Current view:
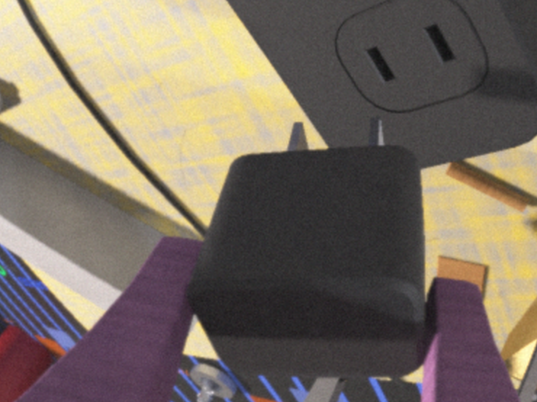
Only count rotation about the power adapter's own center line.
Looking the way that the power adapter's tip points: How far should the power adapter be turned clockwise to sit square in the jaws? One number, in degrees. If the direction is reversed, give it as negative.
15
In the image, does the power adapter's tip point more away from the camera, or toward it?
away
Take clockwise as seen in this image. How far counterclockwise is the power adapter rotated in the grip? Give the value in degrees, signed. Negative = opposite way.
15
